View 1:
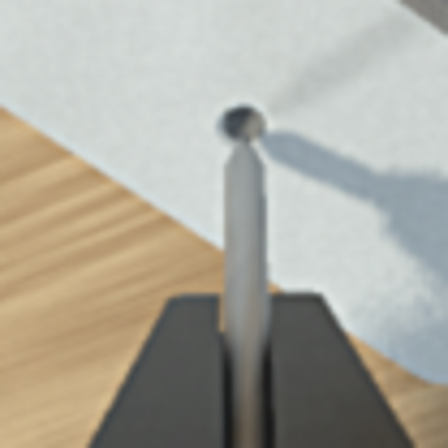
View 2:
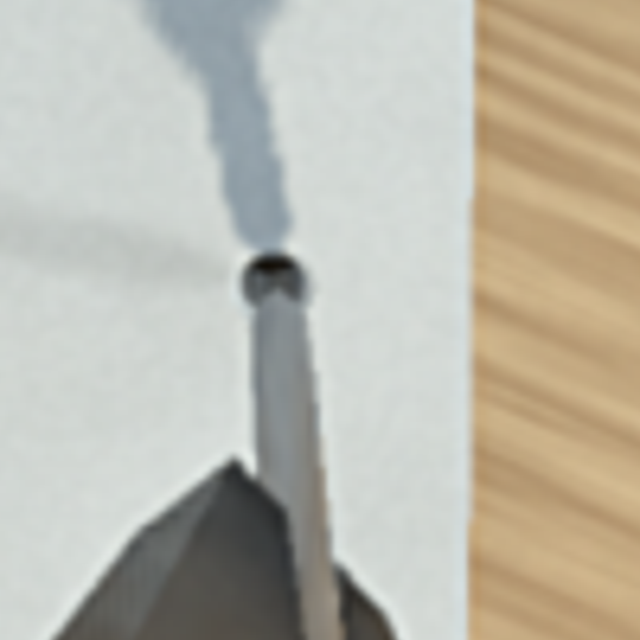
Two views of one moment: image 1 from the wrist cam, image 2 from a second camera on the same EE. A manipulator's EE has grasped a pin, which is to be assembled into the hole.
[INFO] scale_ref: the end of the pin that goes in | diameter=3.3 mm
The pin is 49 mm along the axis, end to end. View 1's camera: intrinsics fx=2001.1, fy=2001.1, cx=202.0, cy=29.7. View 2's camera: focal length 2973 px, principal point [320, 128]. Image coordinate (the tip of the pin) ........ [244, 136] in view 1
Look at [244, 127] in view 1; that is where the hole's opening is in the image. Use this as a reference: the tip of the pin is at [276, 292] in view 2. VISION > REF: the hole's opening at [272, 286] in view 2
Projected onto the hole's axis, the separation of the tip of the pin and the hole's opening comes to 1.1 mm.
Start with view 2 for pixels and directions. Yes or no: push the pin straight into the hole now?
Yes. It's lined up and straight, so guide it straight in.
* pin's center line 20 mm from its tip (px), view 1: [246, 278]
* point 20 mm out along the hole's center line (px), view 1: [247, 268]
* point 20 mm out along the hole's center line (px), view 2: [285, 446]
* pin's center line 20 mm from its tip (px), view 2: [289, 456]
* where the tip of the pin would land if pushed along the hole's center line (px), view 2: [275, 284]
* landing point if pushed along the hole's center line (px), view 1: [243, 129]
